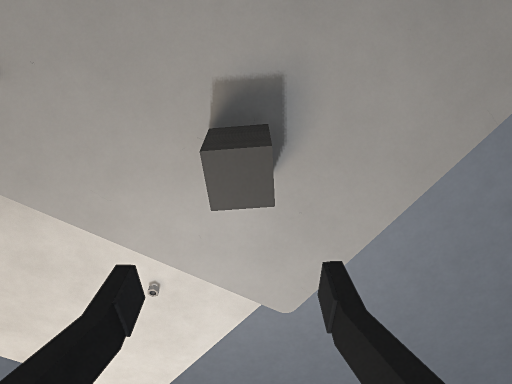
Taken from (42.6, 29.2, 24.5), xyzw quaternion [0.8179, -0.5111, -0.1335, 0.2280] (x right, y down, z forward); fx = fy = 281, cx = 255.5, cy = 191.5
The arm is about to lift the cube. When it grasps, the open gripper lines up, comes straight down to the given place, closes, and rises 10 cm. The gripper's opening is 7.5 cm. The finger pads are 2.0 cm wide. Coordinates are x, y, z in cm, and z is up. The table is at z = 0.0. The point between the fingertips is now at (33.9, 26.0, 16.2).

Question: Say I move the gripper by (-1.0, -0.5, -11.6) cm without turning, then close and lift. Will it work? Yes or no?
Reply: Yes

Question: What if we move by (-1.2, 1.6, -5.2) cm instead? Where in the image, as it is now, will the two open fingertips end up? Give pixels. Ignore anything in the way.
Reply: (139, 216) and (267, 215)

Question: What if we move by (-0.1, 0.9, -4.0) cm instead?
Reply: (150, 218) and (289, 216)

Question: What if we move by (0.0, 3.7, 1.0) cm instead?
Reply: (29, 272) and (239, 269)

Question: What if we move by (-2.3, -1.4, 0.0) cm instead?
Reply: (157, 321) and (317, 318)
